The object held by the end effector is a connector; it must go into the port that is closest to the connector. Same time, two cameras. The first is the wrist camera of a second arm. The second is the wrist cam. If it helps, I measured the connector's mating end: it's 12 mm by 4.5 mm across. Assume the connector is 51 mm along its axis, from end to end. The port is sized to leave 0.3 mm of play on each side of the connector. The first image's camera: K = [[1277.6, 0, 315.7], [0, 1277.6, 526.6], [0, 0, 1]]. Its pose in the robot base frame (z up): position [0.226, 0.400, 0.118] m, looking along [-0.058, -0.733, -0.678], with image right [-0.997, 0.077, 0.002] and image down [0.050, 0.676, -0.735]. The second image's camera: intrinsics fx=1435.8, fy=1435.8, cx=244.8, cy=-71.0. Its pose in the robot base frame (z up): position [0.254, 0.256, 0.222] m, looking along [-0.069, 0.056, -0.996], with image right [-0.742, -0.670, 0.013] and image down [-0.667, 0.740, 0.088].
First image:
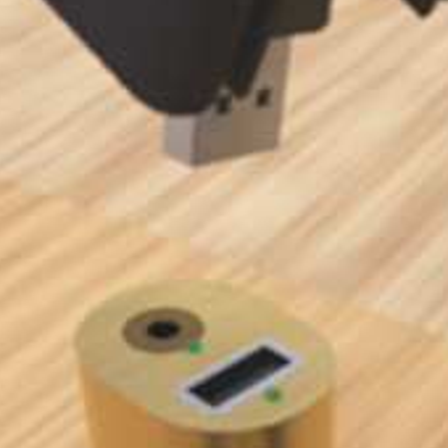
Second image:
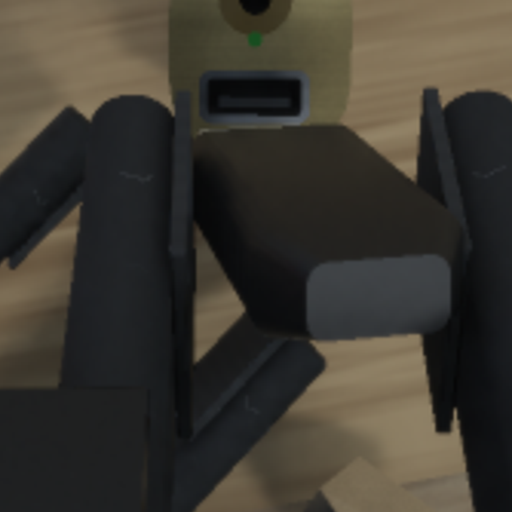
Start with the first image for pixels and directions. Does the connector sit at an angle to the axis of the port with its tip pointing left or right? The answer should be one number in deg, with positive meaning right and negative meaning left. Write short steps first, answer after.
Tip at (221, 152)
10 mm back along its center line: (231, 47)
If it were straight, that would be at (216, 51)
The difference has a component of 15.6 px right
At about 10.79 px/mm, that's 15.6 / 10.79 = 1.4 mm
Its tail end leans asin(1.4 / 10) = 8° that way, so its tip points left
=> -8

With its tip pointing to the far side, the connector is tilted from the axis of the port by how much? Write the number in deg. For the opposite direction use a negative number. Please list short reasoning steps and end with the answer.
If it were straight, the connector would be seen about 64° from end-on
It's seen about 71° from end-on
Its tail end leans 71 - 64 = 7° to the far side, so its tip points to the near side
=> -7
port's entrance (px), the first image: (240, 376)
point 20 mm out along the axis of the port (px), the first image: (232, 216)
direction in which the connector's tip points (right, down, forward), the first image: [-0.14, 0.81, 0.57]
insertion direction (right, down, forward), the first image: [0.00, 0.74, 0.68]
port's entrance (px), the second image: (254, 97)
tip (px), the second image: (249, 145)
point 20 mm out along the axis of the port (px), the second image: (257, 131)
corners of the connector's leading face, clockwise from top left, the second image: (197, 129), (300, 123), (300, 161), (198, 168)
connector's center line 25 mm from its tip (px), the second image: (302, 207)
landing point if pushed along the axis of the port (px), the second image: (246, 96)
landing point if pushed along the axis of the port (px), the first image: (233, 380)

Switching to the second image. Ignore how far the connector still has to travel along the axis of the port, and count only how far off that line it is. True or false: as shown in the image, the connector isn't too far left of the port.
False
